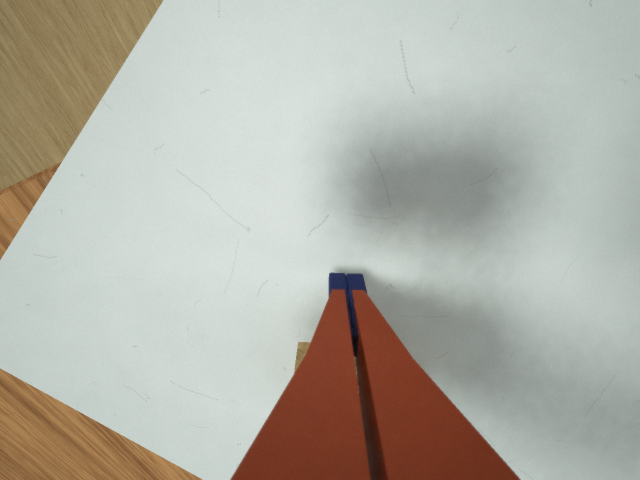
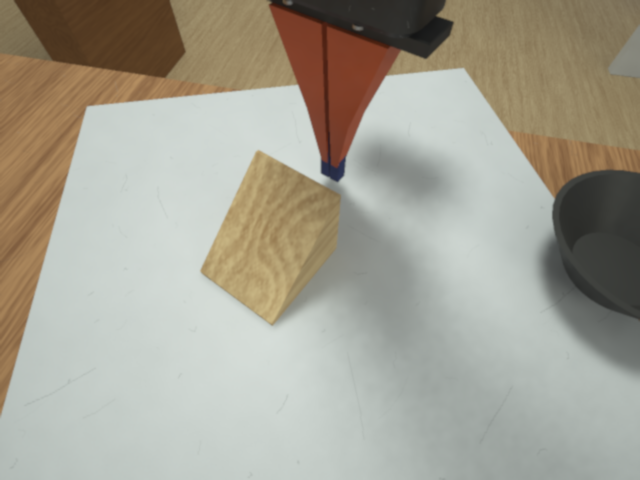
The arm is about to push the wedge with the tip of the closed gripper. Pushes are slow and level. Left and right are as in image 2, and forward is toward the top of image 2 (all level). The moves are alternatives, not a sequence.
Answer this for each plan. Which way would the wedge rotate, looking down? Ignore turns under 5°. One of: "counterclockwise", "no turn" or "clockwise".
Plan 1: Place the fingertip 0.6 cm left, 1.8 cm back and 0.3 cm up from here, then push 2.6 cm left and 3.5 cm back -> no turn
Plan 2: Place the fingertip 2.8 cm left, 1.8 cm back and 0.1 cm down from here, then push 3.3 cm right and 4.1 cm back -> clockwise
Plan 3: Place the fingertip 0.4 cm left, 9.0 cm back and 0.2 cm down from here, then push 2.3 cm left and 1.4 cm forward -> clockwise
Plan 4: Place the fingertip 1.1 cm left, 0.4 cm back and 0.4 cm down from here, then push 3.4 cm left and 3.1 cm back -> counterclockwise
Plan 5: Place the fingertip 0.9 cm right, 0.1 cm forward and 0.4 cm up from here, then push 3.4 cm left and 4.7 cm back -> no turn
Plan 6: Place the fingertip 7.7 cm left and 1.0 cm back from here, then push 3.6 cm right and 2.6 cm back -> clockwise
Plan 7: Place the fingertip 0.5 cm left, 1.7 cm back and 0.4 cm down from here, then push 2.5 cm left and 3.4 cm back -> no turn
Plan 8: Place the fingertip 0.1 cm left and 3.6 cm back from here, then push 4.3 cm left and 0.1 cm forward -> counterclockwise
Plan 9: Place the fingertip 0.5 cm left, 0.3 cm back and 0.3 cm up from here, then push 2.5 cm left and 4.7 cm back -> no turn
